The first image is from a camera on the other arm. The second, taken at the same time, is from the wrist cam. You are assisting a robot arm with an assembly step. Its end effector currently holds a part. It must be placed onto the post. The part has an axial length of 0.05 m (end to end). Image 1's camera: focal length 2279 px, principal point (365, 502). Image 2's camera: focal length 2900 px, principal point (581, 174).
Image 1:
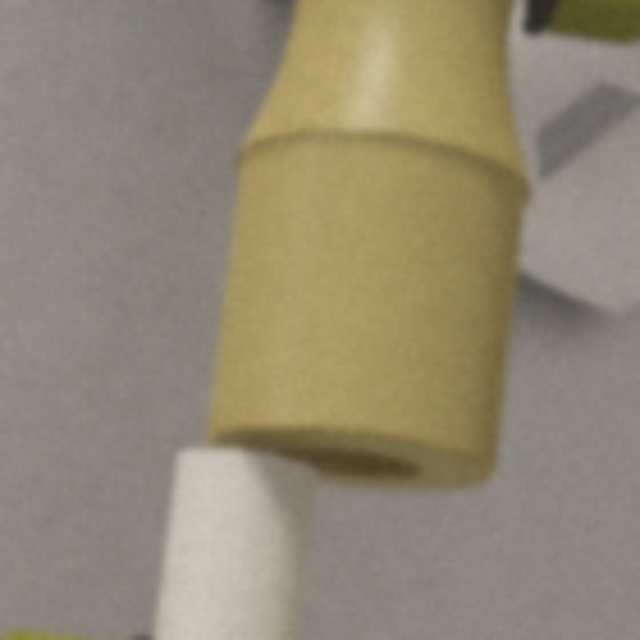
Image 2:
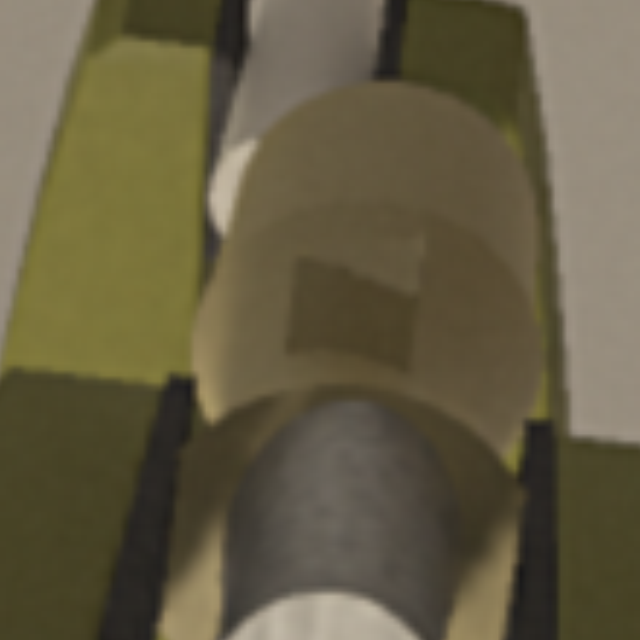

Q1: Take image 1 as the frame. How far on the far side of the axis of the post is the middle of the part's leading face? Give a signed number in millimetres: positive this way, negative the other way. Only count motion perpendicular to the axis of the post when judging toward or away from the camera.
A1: 0
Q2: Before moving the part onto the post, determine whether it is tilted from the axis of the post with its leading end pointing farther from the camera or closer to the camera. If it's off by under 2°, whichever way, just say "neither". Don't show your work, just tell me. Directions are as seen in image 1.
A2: neither
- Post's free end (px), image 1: (248, 464)
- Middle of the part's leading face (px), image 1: (350, 463)
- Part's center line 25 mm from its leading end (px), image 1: (401, 32)
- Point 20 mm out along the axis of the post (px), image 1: (292, 116)
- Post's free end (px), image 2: (282, 201)
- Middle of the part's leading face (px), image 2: (385, 220)
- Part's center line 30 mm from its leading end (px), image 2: (348, 505)
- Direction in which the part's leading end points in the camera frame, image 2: [-0.01, -0.40, 0.92]
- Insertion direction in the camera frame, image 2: [-0.01, -0.40, 0.92]
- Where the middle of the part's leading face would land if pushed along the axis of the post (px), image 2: (386, 214)
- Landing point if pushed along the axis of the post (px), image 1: (348, 477)
